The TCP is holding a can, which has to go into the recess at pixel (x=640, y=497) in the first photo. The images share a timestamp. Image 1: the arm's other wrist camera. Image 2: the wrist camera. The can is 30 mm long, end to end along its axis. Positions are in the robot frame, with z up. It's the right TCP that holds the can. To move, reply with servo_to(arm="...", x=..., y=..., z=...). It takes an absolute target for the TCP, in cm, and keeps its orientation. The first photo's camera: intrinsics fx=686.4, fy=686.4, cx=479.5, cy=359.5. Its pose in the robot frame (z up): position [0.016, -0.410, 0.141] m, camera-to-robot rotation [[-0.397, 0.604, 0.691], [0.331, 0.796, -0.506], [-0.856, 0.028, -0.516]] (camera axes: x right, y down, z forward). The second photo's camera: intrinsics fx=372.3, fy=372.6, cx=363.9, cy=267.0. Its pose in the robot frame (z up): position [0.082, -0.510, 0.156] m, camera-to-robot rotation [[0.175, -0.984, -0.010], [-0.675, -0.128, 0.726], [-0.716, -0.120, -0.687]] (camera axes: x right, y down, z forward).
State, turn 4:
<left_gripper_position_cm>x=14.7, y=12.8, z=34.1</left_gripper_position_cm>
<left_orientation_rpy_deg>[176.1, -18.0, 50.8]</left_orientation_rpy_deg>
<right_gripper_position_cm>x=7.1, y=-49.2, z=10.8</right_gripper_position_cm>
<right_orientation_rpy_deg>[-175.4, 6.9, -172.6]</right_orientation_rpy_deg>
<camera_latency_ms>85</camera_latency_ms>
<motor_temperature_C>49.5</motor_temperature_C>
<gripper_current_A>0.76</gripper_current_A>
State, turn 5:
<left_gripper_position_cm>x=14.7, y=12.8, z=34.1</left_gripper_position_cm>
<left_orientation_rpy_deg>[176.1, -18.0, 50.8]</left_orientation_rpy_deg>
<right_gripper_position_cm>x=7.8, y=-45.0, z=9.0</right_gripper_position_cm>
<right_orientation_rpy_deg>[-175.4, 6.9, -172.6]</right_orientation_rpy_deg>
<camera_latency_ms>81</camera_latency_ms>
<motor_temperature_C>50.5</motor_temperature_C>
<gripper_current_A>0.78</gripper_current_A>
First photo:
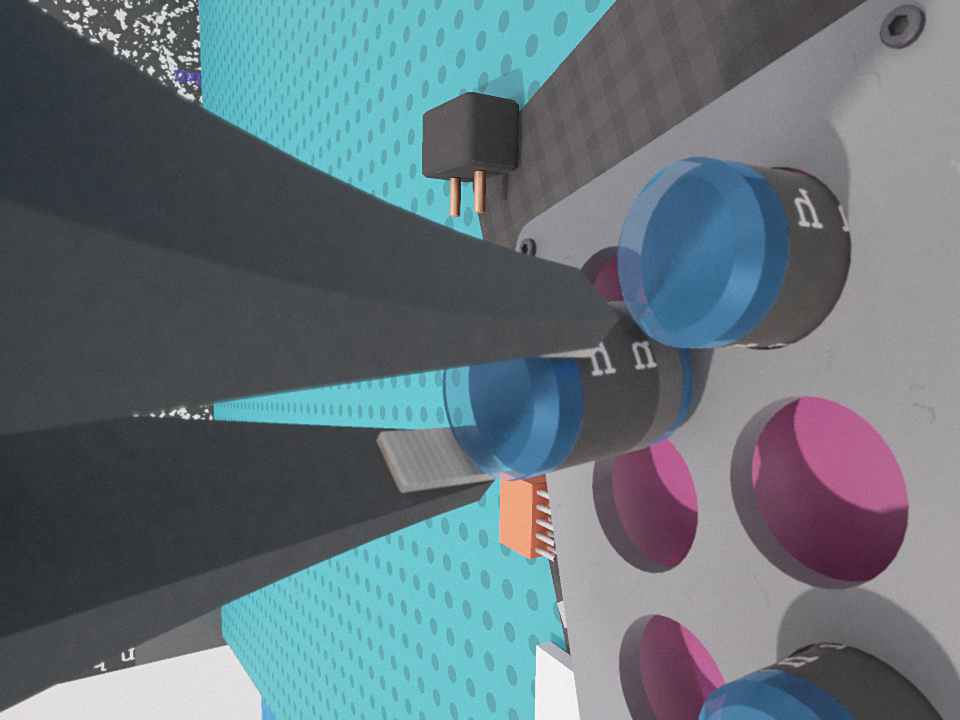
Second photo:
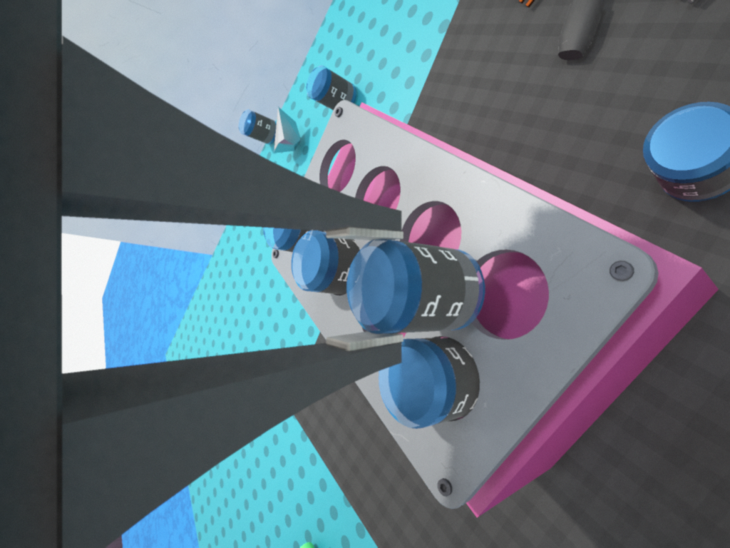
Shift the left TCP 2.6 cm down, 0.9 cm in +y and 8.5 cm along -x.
servo_to(arm="left", x=6.2, y=13.7, z=31.5)
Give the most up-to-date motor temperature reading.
50.5 C
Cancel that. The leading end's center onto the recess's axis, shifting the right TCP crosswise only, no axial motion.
servo_to(arm="right", x=9.2, y=-43.6, z=9.0)
